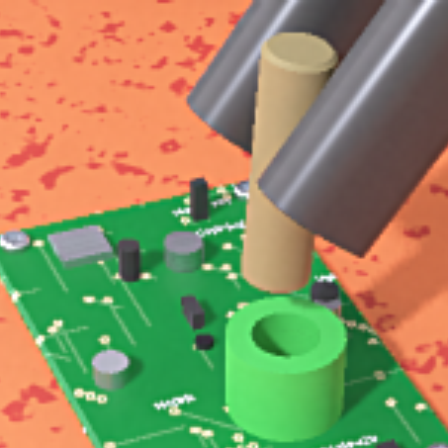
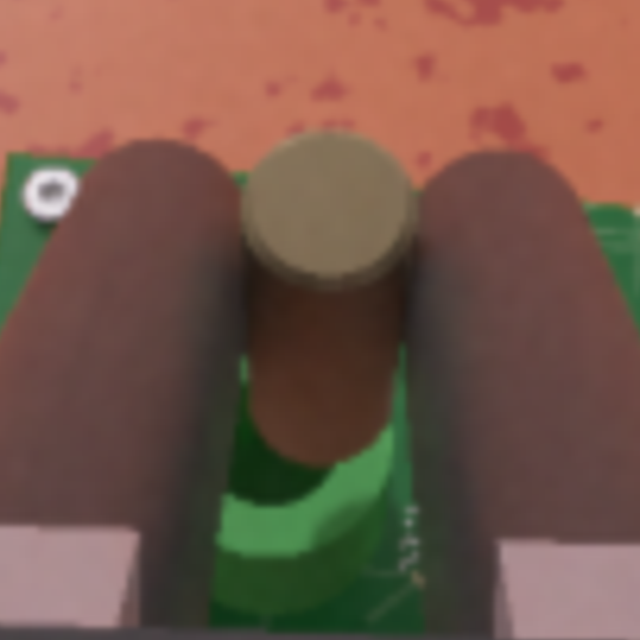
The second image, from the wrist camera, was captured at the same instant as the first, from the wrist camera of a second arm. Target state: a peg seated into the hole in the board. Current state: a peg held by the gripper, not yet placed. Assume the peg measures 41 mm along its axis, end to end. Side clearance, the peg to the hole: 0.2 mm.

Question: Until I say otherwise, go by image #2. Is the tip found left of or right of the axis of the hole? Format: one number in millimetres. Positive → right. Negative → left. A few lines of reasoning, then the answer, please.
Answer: Tip at (321, 399), hole at (269, 441)
Gap along the axis ≈ 9.3 mm
Pushed straight in, it lands at (320, 443)
Its miss has a component of 50.3 px right
Scale that way ≈ 11.69 px/mm
Offset = 50.3 / 11.69 = 4.3 mm
Final answer: 4.3

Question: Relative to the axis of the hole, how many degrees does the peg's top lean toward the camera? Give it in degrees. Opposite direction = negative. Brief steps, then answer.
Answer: If it were straight, the peg would be seen about 24° from end-on
It's seen about 18° from end-on
Its top leans 24 - 18 = 6° toward the camera, so its tip points away from the camera
Final answer: 6

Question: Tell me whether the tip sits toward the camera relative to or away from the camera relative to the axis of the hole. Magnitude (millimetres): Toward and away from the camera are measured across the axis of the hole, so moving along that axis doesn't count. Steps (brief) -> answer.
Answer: Image #2: tip at (321, 399), hole at (269, 441)
Image #1: tip at (275, 276), hole at (286, 334)
Let g be the gap along the axis, d the offset away from image #2's camera, and s the offset to the right in image #2
s ≈ 4.3 mm
In image #2 it looks 3.3 mm out along the axis: 0.39 g + 0.92 d - 0.02 s = 3.3
In image #1 it looks 9.6 mm out along the axis: 0.79 g - 0.31 d + 0.54 s = 9.6
Solving: g = 9.1 mm, d = -0.2 mm
Final answer: toward, 0.2 mm

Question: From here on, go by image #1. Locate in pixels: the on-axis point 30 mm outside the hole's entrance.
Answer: (289, 183)

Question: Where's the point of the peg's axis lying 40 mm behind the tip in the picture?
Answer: (299, 55)

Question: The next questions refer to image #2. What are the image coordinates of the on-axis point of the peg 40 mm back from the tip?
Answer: (329, 210)

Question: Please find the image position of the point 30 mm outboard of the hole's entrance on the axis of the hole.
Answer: (267, 285)

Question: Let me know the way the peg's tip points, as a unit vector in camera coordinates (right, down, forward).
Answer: [-0.03, 0.33, 0.94]

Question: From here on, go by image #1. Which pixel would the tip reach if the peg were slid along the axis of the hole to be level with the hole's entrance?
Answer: (274, 320)
